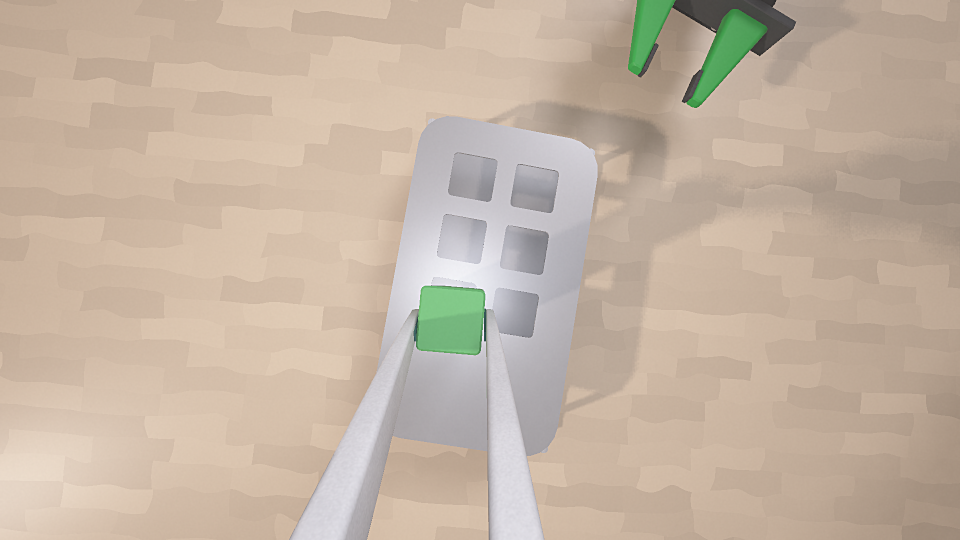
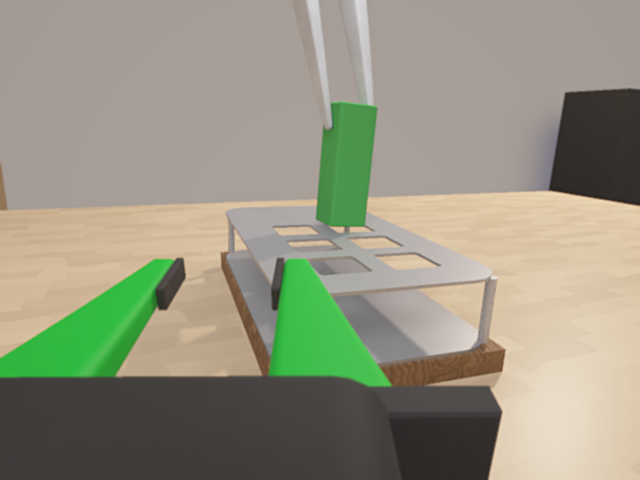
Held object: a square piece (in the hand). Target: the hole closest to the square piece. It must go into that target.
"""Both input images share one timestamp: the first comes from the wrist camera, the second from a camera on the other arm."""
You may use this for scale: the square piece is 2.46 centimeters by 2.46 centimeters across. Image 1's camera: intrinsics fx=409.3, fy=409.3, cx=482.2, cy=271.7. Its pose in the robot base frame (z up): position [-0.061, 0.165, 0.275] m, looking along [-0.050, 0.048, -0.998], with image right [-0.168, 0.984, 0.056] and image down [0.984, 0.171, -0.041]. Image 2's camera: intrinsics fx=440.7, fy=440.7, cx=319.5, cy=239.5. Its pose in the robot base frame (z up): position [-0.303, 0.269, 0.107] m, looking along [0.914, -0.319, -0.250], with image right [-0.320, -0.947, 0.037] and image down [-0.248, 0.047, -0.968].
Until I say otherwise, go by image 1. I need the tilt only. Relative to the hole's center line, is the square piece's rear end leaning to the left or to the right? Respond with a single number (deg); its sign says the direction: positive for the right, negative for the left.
-3

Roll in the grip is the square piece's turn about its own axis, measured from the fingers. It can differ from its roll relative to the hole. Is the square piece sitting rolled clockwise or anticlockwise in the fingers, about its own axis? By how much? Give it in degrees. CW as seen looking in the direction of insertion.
clockwise, 5 deg

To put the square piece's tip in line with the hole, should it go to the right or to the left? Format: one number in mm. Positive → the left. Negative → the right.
5.4

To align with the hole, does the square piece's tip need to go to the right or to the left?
left

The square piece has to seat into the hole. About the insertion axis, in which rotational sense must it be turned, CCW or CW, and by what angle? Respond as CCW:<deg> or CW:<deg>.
CW:5

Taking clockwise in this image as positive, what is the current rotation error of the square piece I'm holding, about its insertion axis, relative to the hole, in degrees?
-5°

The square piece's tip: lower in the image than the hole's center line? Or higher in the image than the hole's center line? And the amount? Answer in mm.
lower, 4.0 mm

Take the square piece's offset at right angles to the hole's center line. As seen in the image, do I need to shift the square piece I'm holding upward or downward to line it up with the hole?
upward
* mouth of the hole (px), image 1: (451,302)
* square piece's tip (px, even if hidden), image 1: (460,309)
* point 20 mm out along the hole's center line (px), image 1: (450,303)
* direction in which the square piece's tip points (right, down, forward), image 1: [0.00, 0.03, 1.00]
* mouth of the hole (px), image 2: (350,227)
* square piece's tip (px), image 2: (339,223)
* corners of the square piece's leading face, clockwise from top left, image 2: (315,219), (347,219), (364,226), (330,226)
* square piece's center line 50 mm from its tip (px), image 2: (347,142)
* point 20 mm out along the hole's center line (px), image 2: (351,196)
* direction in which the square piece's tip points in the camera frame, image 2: [-0.08, 0.97, 0.22]
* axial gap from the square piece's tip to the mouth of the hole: 2.3 mm
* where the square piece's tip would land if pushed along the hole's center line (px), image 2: (339,226)
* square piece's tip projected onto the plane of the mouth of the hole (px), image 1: (460,309)
